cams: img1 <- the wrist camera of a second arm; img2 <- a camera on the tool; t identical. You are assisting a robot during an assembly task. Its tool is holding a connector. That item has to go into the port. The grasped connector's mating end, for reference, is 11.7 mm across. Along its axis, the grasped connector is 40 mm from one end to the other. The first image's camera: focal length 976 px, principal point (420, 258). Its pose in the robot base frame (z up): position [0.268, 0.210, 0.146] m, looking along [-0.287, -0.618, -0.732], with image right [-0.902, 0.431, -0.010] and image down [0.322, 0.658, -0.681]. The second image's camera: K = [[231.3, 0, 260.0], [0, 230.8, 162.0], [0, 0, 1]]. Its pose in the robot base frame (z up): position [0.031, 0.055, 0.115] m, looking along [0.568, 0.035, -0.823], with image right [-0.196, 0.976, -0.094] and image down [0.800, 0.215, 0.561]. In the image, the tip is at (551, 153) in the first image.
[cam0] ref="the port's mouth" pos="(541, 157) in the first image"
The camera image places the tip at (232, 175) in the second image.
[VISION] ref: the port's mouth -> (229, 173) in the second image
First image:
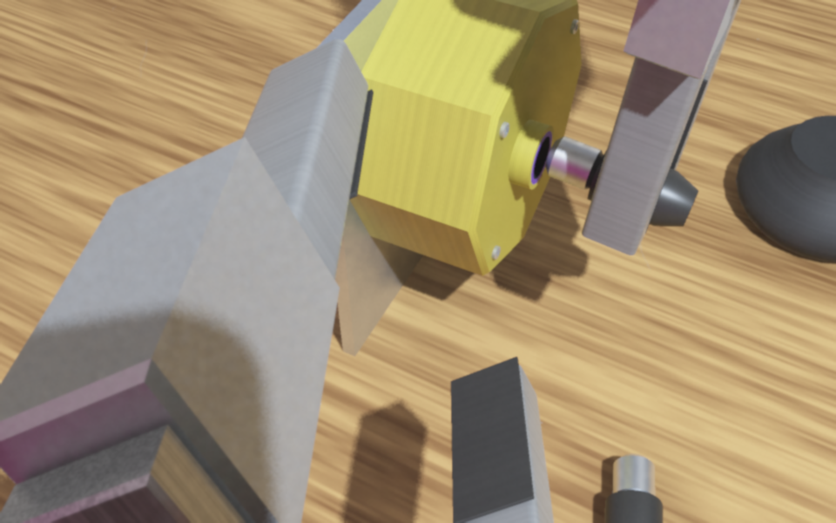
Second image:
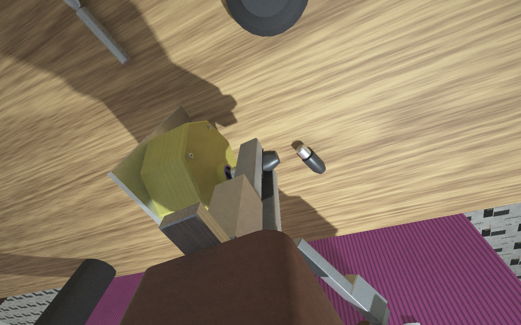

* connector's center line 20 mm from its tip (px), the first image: (620, 180)
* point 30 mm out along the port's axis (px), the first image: (646, 190)
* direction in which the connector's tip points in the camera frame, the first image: [-0.89, -0.39, 0.24]
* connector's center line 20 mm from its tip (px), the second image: (254, 166)
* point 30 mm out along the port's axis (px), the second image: (262, 161)
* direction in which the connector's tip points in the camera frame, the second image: [-0.90, 0.37, 0.24]
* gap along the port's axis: 3 mm
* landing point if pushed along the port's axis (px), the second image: (229, 176)
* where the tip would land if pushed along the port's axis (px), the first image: (541, 150)
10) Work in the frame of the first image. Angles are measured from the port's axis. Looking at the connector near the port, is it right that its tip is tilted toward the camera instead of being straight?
Yes
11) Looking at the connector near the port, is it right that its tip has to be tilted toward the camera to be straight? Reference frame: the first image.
No
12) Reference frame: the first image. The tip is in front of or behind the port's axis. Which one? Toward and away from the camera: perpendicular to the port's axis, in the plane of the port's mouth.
in front
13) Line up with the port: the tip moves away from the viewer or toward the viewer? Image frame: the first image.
away
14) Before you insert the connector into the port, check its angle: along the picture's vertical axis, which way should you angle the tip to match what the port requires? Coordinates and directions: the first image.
Down
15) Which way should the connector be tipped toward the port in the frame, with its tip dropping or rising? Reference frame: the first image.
dropping
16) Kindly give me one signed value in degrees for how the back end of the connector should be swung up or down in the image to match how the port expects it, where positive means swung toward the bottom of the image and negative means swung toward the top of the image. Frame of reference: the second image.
+2.4°
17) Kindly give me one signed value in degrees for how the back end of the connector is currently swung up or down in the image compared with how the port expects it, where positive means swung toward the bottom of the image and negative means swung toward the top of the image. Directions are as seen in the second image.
-2.4°
